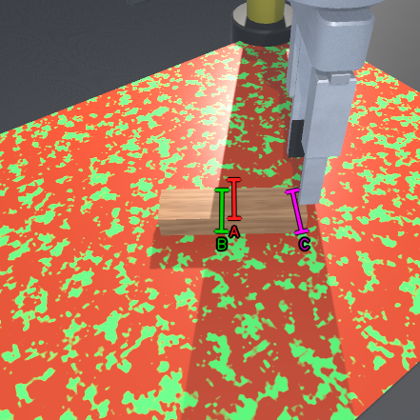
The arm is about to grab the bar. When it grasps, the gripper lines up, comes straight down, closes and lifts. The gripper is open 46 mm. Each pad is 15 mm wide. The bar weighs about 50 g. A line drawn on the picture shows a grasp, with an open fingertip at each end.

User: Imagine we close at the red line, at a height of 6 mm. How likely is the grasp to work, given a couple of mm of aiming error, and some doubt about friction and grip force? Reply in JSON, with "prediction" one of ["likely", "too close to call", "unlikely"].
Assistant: {"prediction": "unlikely"}
